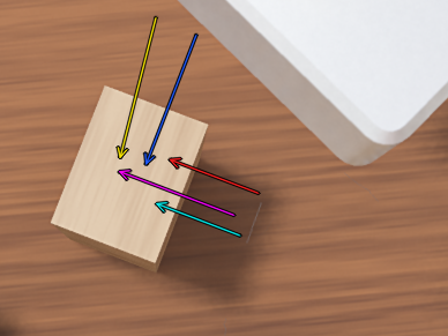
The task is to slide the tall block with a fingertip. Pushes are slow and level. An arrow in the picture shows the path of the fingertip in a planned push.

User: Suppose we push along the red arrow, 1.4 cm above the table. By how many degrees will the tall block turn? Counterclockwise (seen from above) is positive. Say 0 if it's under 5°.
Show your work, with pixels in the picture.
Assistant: The push goes from (258, 193) to (170, 159).
In the picture, it goes mostly left.
The center of mass is at (132, 187). Projected to the push's height, it's at (134, 194).
The push's line passes above the center of mass.
Pushing left, above the center of mass, turns it counterclockwise.
Answer: 31
